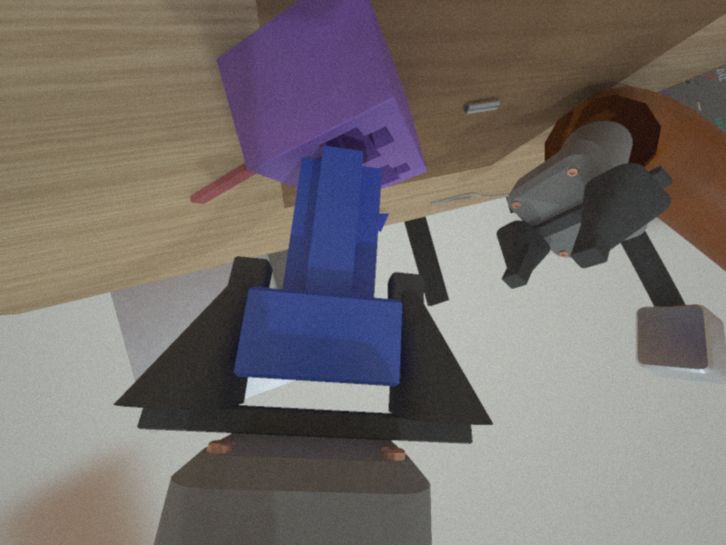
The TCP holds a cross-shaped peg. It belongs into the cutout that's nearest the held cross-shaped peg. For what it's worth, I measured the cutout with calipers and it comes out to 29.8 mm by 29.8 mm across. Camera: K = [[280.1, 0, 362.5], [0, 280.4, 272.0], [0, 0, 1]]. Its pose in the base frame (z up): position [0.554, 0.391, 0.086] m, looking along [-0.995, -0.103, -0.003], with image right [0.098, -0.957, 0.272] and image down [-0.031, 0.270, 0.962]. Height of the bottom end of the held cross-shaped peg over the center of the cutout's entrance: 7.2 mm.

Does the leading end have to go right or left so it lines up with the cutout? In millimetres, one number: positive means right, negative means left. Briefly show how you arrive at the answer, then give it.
Leading end at (341, 174), cutout at (353, 151)
Gap along the axis ≈ 7.2 mm
Pushed straight in, it lands at (336, 155)
Its miss has a component of 17.6 px left
Scale that way ≈ 2.66 px/mm
Offset = 17.6 / 2.66 = 6.6 mm
Final answer: 6.6
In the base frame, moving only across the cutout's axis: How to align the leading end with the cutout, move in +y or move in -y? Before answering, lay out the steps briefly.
Move right ≈ 6.6 mm, along [0.16, -0.99, 0.00]
Move away from the camera ≈ 0.4 mm, along [-0.99, -0.16, 0.00]
y: 6.6 × -0.99 + 0.4 × -0.16 = -6.6 mm
Final answer: -y
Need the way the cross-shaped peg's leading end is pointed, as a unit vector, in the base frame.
[-0.22, -0.35, -0.91]
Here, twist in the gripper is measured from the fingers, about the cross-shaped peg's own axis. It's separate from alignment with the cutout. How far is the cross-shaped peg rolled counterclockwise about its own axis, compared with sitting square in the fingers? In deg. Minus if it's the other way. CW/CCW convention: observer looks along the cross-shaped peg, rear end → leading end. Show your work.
Across its leading end, its midline runs from (303, 169) to (379, 179)
Square in the fingers, that would run from (303, 169) to (379, 179)
So it's rolled about 0°
Final answer: 0
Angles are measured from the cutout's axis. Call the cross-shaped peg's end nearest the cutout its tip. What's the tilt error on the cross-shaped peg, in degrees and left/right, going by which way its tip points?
18° right
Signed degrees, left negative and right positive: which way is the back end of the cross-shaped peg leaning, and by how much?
-18°
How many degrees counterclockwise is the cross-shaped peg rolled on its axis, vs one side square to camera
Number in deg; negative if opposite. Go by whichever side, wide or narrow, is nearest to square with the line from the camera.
1
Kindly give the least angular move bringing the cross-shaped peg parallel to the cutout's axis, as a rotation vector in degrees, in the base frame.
[21, -13, 0]
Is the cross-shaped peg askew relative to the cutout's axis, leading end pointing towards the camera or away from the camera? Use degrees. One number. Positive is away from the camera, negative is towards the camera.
17
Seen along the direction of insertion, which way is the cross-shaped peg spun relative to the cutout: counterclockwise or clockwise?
It's spun clockwise.
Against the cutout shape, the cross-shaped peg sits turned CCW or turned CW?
CW
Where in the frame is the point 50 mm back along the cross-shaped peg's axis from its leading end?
(328, 306)
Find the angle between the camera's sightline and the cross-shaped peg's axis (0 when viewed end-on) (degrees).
56°
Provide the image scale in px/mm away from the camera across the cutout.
1.1
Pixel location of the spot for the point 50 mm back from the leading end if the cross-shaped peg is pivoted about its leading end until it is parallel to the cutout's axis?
(377, 302)
